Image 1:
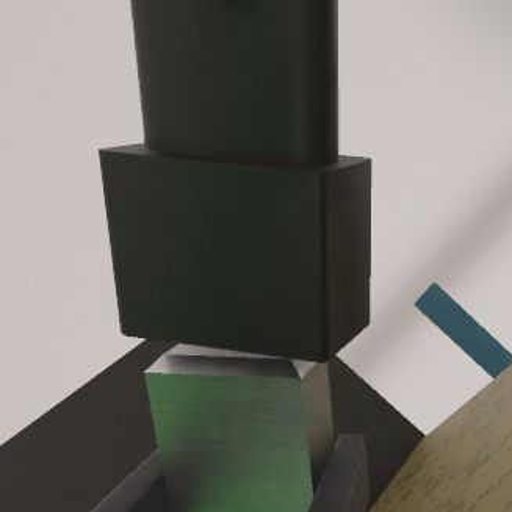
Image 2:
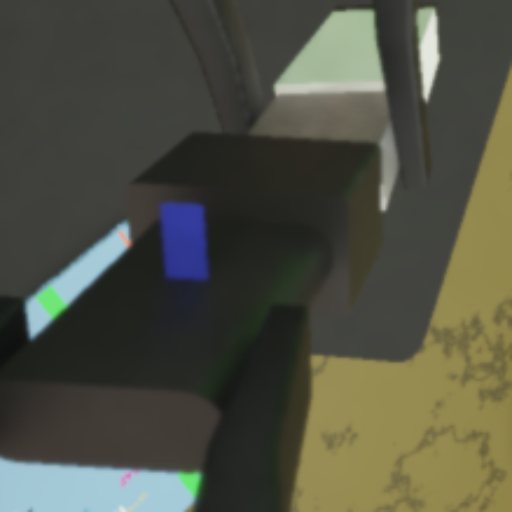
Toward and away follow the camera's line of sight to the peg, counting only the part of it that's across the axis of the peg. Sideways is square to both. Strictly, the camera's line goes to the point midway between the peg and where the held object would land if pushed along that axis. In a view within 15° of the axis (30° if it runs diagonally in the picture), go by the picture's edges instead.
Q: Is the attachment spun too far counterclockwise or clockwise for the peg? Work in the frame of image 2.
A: Clockwise
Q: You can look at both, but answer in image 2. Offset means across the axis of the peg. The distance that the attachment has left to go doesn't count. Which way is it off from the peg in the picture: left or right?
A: Left
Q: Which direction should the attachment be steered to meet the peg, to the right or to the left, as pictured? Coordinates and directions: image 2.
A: It should be steered to the right.
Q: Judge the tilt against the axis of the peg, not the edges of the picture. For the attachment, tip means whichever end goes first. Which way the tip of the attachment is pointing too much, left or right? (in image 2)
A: It points too much to the right.
